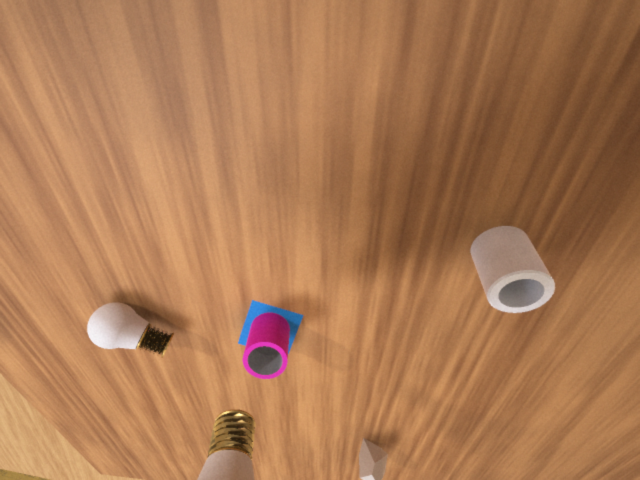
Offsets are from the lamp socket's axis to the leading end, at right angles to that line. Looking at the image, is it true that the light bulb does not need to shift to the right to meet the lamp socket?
No
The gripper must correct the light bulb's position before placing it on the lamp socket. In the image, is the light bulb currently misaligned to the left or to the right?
To the left
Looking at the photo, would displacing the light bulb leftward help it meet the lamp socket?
No
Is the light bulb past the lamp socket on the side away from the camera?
No
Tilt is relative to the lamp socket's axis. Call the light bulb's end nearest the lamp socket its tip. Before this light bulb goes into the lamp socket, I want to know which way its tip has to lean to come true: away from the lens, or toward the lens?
Away from the lens
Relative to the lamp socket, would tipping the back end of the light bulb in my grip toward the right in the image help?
No
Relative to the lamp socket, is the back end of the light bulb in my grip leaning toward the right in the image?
Yes
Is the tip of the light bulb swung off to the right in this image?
No.
